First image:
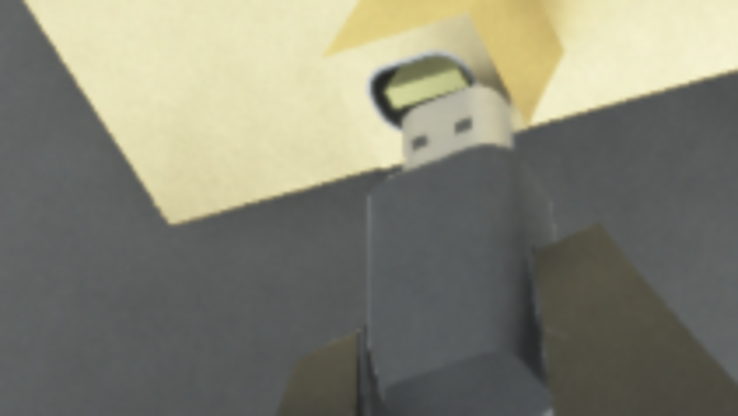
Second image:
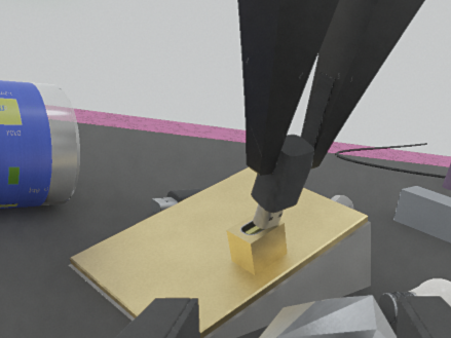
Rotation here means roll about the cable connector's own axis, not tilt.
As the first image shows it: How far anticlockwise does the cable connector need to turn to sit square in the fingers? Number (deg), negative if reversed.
-1

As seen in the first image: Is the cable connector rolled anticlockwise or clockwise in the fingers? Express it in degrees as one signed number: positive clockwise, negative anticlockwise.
-1
